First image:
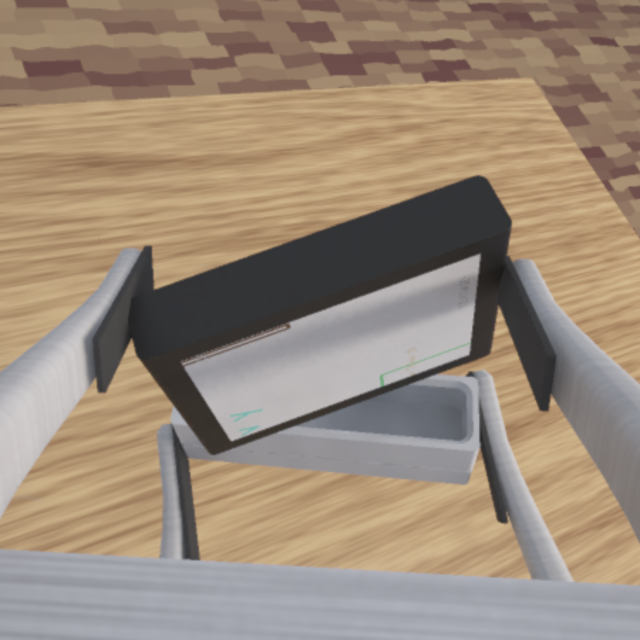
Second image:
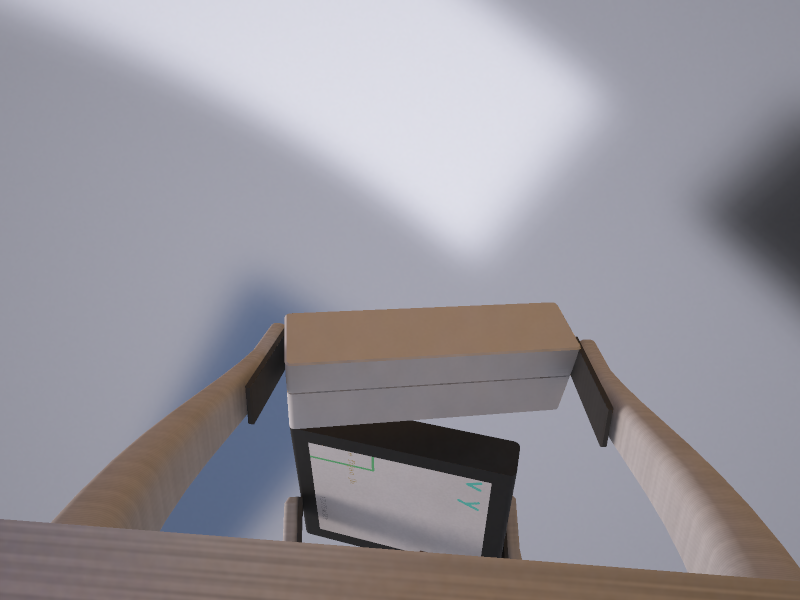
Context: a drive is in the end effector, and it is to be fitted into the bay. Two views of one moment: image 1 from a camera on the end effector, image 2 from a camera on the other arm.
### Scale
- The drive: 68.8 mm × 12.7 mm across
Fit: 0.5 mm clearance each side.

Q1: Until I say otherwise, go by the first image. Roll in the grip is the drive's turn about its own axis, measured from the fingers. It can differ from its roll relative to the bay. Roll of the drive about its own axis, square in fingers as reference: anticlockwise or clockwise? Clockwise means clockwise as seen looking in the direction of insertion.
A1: Anticlockwise

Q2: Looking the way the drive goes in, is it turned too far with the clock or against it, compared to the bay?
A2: Against it

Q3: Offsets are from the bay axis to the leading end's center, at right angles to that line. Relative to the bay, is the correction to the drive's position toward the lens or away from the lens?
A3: Away from the lens

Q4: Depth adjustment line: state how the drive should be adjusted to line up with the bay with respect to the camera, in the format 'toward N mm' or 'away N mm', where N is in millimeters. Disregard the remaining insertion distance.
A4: away 3 mm

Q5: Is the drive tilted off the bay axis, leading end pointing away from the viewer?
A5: Yes

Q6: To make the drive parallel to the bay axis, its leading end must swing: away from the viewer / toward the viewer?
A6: Toward
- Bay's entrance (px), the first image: [323, 400]
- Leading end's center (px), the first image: [342, 380]
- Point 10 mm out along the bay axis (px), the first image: [322, 382]
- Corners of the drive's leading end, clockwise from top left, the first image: [195, 406], [470, 306], [494, 353], [208, 457]
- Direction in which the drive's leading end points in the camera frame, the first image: [0.16, 0.54, 0.83]
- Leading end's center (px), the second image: [402, 434]
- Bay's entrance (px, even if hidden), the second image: [423, 392]
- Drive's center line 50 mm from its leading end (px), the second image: [401, 532]
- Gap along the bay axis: 16 mm
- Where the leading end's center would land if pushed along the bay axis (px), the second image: [406, 398]
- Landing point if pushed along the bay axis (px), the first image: [343, 409]

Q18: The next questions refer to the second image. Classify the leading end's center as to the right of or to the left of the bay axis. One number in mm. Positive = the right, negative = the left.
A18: -4

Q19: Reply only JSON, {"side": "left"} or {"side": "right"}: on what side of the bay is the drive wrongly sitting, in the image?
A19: {"side": "left"}
